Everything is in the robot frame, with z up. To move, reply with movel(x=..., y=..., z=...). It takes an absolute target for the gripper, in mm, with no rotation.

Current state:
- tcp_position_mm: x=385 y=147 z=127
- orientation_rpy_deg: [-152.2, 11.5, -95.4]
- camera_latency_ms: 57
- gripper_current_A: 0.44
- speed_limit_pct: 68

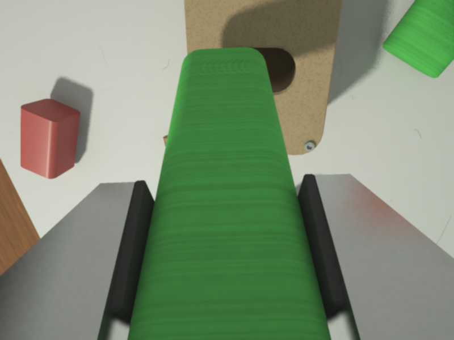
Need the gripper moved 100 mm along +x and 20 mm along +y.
movel(x=485, y=167, z=127)

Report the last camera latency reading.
57 ms
